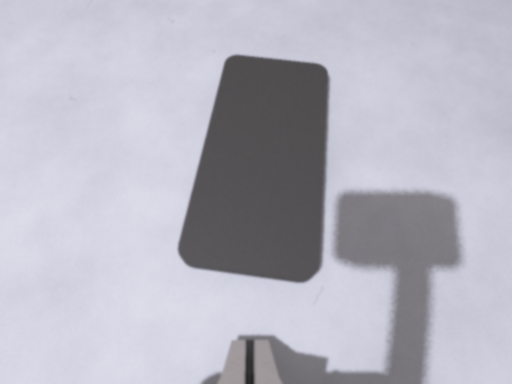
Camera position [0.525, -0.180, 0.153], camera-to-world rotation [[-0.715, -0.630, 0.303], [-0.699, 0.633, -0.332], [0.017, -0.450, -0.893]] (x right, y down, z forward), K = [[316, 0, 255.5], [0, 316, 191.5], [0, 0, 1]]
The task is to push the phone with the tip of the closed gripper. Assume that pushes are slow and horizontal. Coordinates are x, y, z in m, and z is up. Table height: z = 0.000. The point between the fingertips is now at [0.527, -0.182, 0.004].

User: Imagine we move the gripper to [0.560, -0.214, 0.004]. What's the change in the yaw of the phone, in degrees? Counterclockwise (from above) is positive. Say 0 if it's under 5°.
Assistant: 0

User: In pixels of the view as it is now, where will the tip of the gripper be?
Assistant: [248, 237]

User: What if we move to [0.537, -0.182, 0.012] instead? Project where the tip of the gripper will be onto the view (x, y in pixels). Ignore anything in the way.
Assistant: [231, 323]

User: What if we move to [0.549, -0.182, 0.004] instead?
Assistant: [215, 305]
